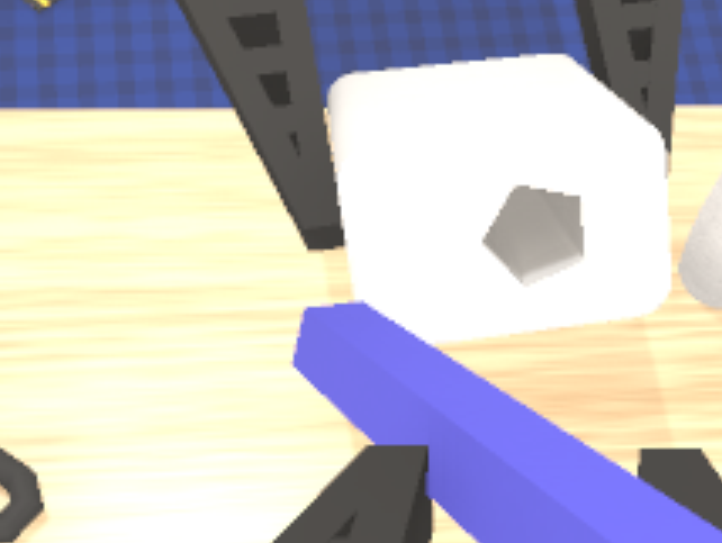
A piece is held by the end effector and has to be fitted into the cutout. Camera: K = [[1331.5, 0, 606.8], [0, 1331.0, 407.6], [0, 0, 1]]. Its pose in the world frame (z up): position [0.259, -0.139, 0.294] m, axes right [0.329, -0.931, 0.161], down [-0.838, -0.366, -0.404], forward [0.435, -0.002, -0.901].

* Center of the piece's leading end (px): x=337, y=343
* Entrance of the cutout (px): x=537, y=234
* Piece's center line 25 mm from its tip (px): x=422, y=411
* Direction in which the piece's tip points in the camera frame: [-0.43, -0.25, 0.87]
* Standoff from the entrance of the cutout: 2.5 mm
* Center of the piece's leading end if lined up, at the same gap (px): x=542, y=242
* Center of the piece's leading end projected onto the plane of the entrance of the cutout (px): x=336, y=334
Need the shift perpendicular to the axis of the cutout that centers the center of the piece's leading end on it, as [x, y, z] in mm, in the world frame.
[14.3, -14.1, 6.6]
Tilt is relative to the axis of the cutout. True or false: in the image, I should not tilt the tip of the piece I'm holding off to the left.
True
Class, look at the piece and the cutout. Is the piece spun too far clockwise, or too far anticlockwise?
anticlockwise
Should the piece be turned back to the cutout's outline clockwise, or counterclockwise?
clockwise
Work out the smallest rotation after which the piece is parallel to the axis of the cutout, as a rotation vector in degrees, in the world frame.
[-5, -11, -10]
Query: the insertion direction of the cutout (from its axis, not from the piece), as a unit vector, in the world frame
[0.65, 0.34, -0.68]
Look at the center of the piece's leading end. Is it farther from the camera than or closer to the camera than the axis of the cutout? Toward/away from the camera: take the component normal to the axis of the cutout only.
Farther
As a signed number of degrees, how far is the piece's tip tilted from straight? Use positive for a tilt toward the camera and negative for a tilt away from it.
-4°
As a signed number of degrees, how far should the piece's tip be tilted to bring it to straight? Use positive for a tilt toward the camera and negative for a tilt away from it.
+4°
